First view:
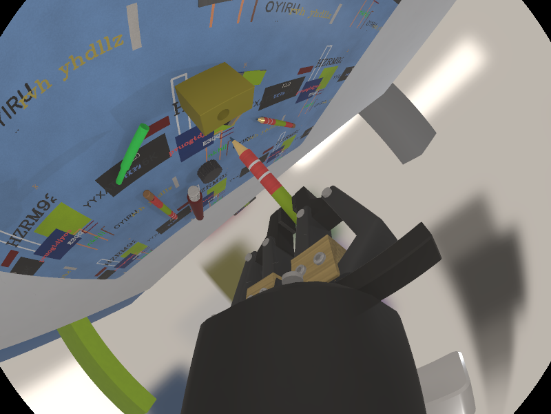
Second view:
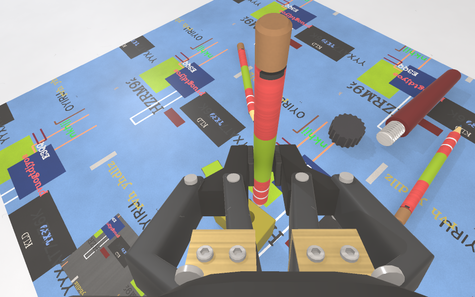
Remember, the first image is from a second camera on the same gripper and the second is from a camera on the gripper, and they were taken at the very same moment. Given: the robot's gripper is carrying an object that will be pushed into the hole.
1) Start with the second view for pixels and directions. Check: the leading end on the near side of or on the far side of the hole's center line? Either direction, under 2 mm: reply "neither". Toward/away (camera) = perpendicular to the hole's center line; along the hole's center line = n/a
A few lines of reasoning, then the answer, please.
The second view: leading end at (259, 206), hole at (247, 217)
The first view: leading end at (230, 137), hole at (223, 114)
Let g be the gap along the axis, d the offset away from the second view's camera, and s the offset to the right in the second view
s ≈ 7.8 mm
In the second view it looks 6.1 mm out along the axis: 0.3 g + 0.95 d - 0.07 s = 6.1
In the first view it looks 14.0 mm out along the axis: 0.84 g + 0.53 d + 0.15 s = 14.0
Solving: g = 13.6 mm, d = 2.7 mm
Answer: Far side
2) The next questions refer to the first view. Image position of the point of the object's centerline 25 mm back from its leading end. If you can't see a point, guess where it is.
(254, 164)
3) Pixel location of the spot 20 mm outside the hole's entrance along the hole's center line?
(241, 134)
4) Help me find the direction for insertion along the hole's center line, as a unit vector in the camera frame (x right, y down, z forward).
[-0.65, -0.75, 0.09]
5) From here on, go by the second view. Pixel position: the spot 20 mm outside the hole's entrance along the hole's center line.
(247, 207)
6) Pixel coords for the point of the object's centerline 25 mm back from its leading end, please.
(260, 191)
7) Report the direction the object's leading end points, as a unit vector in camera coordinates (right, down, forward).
[0.04, 0.54, 0.84]
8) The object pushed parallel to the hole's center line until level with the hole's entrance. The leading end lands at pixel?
(259, 213)
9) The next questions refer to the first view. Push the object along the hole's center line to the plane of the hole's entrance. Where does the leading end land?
(218, 124)
